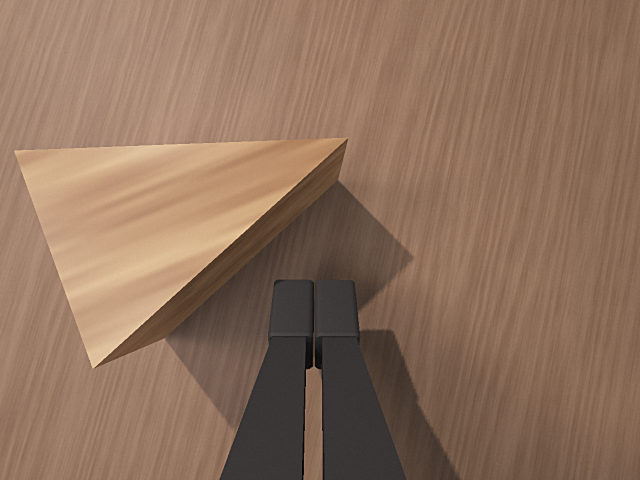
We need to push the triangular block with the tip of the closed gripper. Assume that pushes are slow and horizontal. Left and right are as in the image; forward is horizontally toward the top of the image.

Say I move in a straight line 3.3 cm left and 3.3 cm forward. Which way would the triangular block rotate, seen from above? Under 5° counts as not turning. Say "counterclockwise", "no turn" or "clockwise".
counterclockwise
